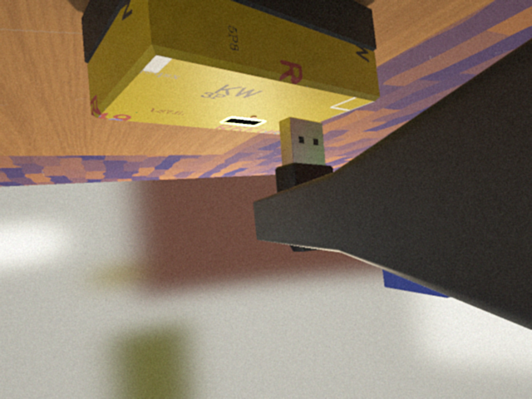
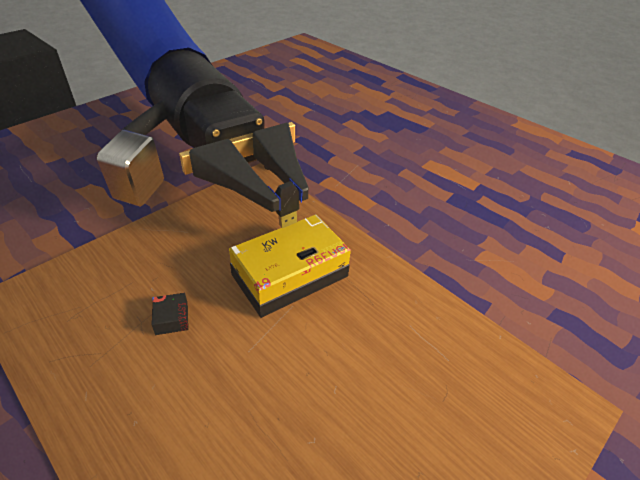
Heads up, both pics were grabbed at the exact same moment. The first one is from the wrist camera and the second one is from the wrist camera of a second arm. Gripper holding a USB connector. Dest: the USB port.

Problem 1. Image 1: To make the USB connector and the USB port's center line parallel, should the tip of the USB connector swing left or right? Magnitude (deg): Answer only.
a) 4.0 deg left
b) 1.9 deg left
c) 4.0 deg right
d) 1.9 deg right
b
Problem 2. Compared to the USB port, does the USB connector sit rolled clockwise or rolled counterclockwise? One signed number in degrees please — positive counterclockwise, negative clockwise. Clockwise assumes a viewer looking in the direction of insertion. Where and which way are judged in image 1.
0.0
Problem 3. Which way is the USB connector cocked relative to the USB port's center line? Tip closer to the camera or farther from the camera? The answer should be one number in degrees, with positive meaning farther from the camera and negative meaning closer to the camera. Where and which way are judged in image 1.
1.6
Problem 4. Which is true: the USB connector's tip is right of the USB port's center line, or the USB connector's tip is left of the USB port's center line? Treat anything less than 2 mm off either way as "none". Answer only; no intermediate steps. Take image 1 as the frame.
Right
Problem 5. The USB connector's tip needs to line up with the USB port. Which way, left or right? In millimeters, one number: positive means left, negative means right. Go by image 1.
16.6
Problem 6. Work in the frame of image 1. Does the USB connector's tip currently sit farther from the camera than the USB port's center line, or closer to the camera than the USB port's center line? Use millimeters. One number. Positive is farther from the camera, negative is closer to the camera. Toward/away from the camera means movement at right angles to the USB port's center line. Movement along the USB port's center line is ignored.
-19.4
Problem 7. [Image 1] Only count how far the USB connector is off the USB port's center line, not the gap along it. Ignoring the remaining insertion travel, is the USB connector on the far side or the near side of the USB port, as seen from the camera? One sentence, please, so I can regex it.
It is on the near side.
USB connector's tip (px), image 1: [300, 121]
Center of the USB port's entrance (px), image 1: [243, 121]
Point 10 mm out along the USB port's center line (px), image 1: [246, 152]
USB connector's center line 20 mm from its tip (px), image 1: [306, 196]
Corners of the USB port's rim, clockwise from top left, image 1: [222, 122], [231, 117], [264, 121], [254, 125]
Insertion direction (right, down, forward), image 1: [-0.10, -0.99, 0.05]
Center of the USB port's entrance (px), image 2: [307, 253]
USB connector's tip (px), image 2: [288, 223]
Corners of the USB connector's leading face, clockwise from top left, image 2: [279, 225], [293, 218], [297, 222], [282, 228]
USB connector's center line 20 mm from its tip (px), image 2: [286, 201]
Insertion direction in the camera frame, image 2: [-0.05, 0.72, 0.69]
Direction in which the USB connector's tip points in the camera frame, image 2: [-0.01, 0.71, 0.71]
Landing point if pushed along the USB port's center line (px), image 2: [288, 231]
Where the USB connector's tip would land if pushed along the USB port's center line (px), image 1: [298, 95]
